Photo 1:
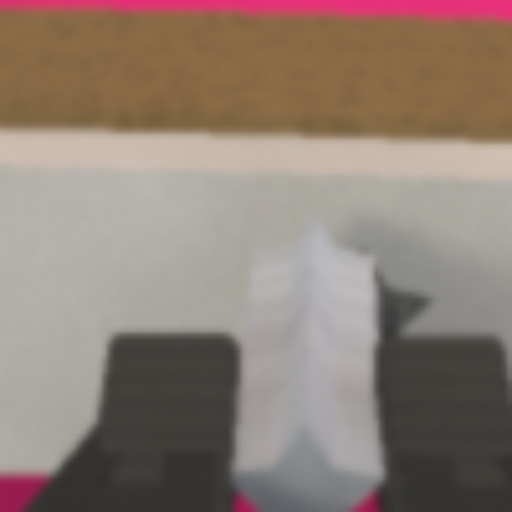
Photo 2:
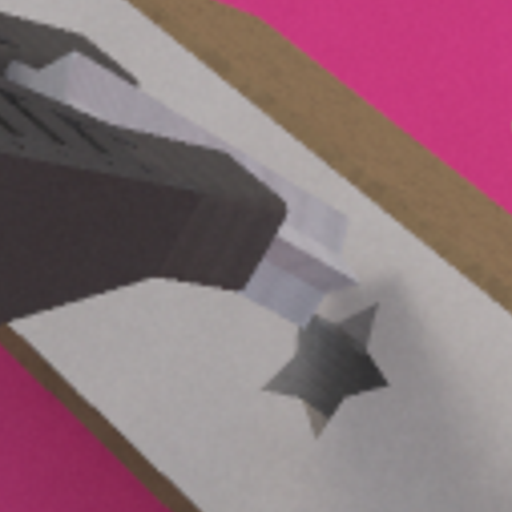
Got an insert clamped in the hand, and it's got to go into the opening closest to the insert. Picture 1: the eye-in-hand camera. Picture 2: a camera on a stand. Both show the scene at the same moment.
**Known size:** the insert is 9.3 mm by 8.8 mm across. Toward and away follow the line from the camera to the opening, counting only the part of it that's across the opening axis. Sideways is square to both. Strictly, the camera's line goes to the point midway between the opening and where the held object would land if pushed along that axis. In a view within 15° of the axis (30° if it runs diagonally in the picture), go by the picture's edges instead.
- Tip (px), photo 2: x=312, y=268
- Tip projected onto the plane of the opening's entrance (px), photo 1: x=316, y=258
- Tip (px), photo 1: x=313, y=273
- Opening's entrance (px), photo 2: x=328, y=364
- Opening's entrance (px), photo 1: x=361, y=318
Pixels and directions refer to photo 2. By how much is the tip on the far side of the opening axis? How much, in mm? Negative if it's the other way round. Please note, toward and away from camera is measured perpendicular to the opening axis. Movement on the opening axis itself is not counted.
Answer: 3.6
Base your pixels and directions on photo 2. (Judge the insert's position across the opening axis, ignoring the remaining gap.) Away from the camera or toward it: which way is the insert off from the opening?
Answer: away
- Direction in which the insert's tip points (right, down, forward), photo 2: [0.42, 0.46, 0.78]
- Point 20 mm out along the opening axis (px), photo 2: x=205, y=271
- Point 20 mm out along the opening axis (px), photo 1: x=356, y=397
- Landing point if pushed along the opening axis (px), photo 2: x=339, y=289
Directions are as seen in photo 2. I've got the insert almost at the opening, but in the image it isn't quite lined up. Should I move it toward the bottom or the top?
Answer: bottom
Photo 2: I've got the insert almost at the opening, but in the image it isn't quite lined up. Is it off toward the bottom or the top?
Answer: top
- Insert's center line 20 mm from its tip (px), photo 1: x=309, y=373
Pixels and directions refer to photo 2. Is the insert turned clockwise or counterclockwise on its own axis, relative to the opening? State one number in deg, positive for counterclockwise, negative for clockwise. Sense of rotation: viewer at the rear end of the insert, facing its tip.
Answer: 0
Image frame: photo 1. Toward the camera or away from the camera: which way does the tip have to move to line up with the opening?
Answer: Away
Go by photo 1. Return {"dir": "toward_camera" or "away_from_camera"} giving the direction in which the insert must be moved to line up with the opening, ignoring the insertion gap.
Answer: {"dir": "away_from_camera"}
